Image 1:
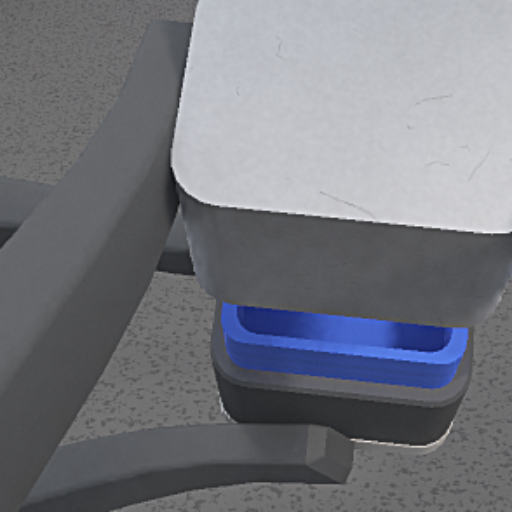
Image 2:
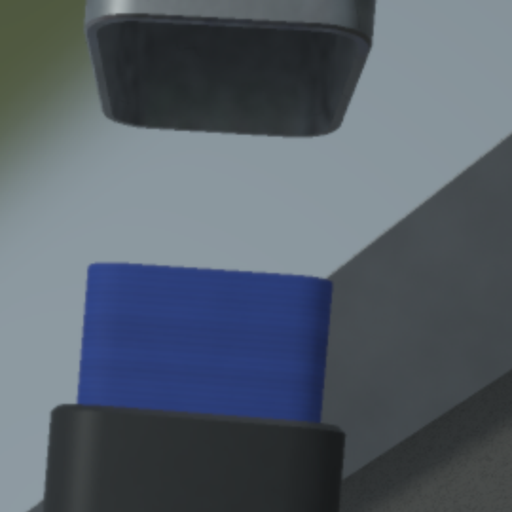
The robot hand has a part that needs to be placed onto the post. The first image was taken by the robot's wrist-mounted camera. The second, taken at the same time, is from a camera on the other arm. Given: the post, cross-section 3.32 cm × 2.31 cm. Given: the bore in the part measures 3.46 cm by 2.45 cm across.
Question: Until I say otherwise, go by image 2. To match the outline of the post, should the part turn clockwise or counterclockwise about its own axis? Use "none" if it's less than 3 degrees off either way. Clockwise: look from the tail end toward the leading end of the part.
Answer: none

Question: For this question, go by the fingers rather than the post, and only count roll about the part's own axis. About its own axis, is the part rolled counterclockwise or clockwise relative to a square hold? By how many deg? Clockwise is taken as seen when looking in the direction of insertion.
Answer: 0 degrees
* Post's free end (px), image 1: (348, 270)
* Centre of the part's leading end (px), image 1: (352, 210)
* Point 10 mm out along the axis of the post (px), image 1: (351, 245)
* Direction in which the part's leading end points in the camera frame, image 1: [0.00, 0.50, 0.86]
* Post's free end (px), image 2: (207, 296)
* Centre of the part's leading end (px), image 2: (223, 84)
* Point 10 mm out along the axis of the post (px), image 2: (216, 199)
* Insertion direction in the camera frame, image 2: [-0.08, 1.00, 0.03]
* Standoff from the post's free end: 21.7 mm
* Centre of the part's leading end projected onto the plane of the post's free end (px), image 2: (205, 295)
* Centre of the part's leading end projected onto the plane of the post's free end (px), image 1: (346, 268)
